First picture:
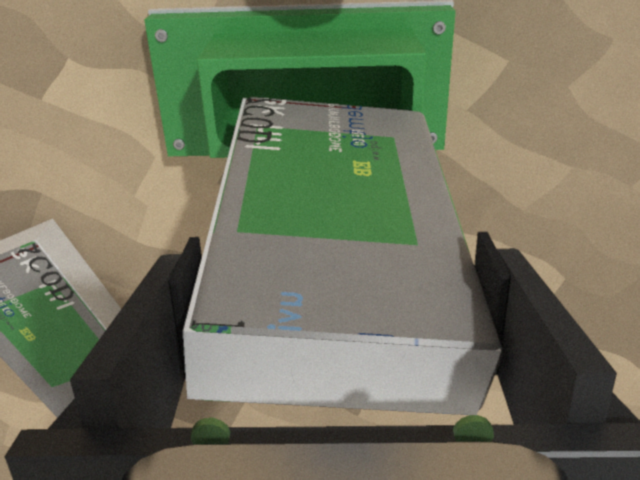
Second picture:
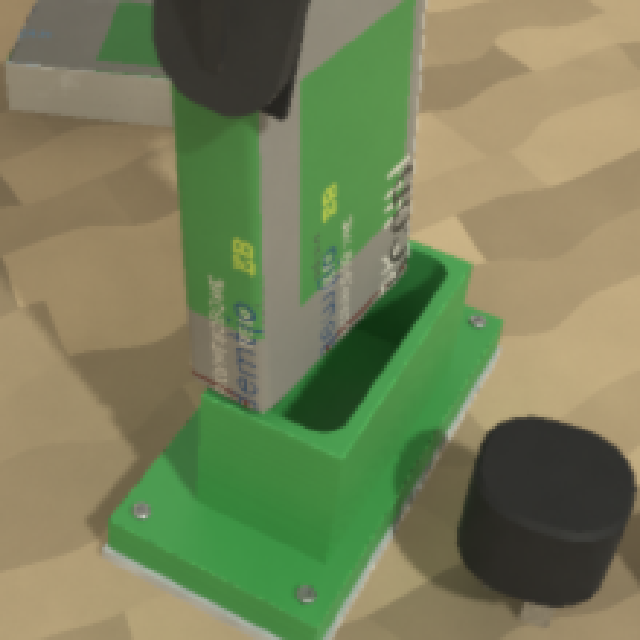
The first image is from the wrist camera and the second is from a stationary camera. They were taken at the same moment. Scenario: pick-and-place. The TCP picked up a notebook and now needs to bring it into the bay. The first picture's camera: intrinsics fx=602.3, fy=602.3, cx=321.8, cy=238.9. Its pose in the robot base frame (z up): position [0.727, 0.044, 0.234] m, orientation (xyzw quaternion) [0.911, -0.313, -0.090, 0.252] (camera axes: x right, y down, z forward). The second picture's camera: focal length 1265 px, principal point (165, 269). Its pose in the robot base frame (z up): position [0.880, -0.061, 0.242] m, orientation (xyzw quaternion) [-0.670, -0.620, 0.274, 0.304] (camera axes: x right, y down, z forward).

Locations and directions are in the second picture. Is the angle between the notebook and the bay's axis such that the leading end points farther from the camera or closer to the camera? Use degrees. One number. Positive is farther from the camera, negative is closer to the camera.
-1
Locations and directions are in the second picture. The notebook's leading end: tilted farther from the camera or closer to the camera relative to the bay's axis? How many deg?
Closer, 1 deg
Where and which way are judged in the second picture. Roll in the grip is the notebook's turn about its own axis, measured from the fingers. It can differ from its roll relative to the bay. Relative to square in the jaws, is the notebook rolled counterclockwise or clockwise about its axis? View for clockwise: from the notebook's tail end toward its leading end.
Clockwise
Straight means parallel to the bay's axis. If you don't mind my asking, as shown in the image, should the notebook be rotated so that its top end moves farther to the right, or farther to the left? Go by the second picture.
Its top end should move 5° farther to the right.
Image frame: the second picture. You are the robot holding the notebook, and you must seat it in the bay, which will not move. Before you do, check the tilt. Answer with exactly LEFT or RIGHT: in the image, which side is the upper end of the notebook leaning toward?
LEFT
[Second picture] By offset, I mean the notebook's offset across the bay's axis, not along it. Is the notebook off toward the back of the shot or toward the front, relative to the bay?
Toward the front
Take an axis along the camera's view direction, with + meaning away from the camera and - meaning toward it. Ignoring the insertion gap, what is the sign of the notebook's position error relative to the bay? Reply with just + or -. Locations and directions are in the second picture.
-
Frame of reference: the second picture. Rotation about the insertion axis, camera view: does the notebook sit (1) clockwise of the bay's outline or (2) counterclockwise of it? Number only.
1
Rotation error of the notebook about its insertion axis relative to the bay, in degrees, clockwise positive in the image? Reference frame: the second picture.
+7
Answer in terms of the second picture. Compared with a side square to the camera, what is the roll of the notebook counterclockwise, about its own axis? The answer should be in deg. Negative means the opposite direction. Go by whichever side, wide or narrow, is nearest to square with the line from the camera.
-34
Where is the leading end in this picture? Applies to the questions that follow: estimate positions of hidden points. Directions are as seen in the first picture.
(332, 132)
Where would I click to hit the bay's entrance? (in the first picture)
(312, 108)
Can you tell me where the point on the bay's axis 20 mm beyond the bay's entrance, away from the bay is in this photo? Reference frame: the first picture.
(311, 131)
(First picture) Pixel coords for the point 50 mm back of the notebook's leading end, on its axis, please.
(335, 220)
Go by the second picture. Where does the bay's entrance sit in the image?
(345, 324)
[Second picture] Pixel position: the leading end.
(303, 321)
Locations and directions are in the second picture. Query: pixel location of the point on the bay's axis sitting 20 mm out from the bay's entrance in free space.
(355, 255)
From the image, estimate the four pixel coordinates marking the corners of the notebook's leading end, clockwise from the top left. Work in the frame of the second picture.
(190, 378), (338, 240), (406, 268), (262, 415)
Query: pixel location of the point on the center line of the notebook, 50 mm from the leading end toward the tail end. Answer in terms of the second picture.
(303, 128)
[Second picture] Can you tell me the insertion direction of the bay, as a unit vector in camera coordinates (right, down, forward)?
[-0.01, 0.75, 0.67]
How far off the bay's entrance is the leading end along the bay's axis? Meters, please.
0.0020 m
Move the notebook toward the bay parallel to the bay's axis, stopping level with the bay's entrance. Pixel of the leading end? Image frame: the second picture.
(302, 327)
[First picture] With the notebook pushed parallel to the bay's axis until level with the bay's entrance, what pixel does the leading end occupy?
(332, 130)
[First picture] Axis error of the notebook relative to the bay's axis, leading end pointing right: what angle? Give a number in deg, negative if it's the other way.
-1
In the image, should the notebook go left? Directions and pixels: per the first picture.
Yes
